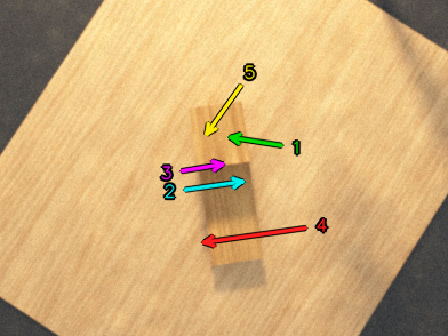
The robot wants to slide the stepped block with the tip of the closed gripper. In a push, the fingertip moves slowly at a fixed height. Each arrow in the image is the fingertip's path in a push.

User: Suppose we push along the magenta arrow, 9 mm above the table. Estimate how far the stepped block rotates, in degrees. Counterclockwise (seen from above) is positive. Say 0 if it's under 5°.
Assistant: 0
